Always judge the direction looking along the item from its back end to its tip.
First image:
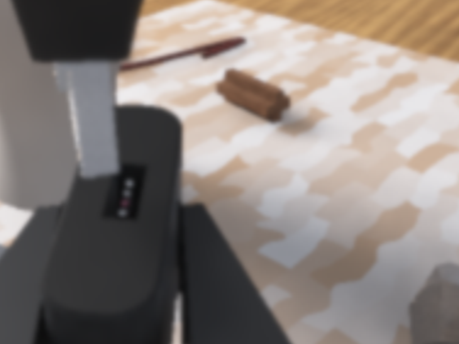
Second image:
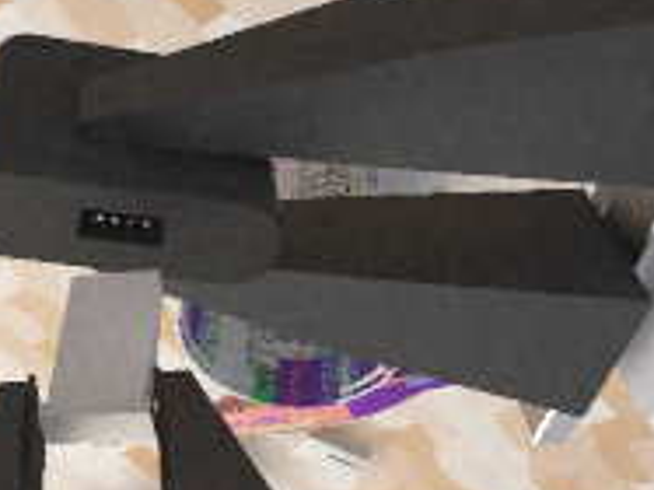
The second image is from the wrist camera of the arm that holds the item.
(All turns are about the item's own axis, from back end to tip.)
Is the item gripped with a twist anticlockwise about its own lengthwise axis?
Yes
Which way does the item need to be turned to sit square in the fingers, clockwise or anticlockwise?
Clockwise
